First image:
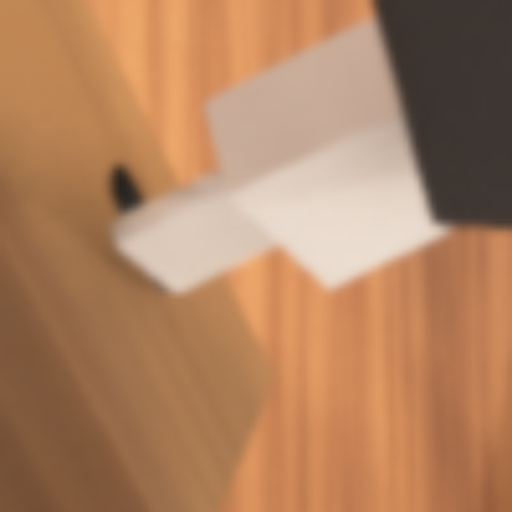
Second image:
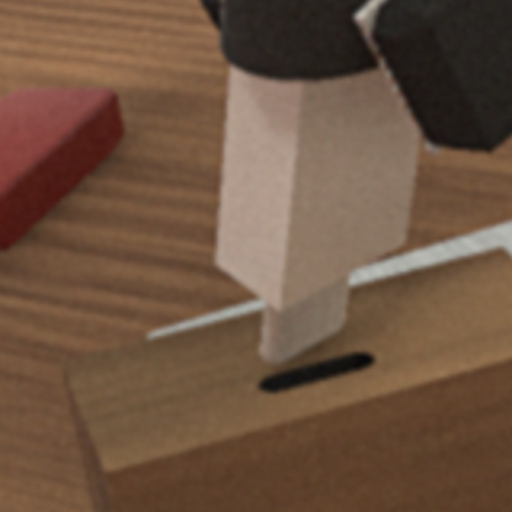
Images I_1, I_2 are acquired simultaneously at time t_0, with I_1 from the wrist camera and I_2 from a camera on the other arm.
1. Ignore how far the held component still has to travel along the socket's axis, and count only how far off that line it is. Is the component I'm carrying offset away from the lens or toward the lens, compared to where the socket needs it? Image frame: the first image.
It's offset toward the lens.
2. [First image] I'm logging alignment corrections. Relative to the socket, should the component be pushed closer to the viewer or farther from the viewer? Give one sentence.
It should be pushed farther from the viewer.
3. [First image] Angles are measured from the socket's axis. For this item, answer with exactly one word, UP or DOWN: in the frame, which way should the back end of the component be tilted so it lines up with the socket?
DOWN
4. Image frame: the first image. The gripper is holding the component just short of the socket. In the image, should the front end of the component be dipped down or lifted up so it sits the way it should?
up
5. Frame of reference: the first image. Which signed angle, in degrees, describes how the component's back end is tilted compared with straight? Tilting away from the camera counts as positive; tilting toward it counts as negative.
+9°
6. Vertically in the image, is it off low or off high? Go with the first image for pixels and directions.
Low
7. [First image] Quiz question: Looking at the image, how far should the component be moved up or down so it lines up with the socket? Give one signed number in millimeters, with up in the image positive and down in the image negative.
+2.2 mm
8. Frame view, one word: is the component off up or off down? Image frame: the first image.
down
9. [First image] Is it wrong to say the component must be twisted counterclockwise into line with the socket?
Yes
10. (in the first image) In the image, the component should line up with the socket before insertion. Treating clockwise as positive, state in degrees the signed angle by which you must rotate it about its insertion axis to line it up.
+27°
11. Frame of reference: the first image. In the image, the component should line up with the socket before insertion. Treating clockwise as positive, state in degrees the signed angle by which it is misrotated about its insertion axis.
-27°
